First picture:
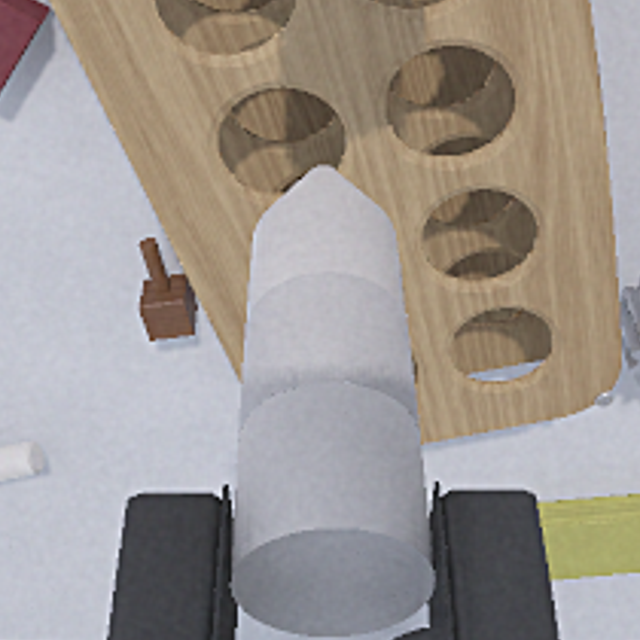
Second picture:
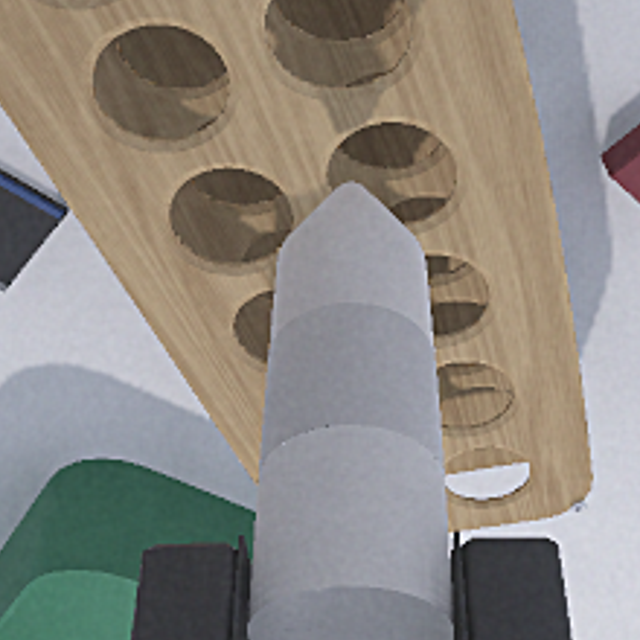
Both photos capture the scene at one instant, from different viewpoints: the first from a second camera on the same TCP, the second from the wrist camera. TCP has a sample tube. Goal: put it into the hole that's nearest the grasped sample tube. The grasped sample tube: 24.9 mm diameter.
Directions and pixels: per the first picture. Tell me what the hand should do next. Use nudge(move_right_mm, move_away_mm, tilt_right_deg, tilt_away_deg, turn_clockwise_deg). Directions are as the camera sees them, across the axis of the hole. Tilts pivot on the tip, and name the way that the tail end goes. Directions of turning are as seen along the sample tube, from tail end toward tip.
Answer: nudge(-8.0, -2.1, 0, 0, 0)
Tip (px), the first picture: [323, 179]
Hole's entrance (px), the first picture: [281, 146]
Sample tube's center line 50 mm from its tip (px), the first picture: [327, 357]
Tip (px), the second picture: [351, 195]
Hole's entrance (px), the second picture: [392, 180]
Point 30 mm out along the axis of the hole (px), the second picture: [398, 274]
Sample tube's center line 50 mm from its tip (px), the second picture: [351, 388]
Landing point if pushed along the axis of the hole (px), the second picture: [351, 170]
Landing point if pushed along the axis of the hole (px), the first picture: [322, 155]
